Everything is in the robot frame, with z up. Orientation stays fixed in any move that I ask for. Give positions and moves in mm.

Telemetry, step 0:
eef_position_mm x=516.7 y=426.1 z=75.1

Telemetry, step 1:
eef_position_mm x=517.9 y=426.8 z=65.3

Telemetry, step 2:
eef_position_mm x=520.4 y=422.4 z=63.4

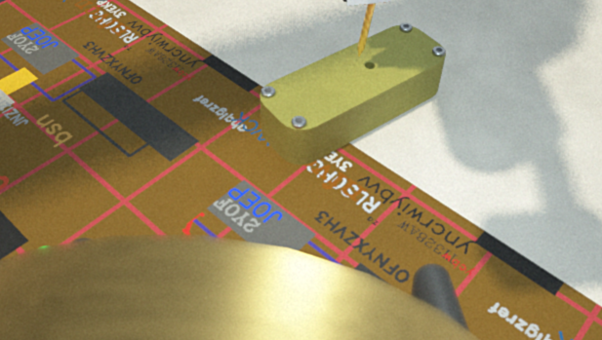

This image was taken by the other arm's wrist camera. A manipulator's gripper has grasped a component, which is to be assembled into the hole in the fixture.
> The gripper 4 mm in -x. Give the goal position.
x=516.4 y=422.4 z=63.4

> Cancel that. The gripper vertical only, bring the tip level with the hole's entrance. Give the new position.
x=520.4 y=422.4 z=57.1
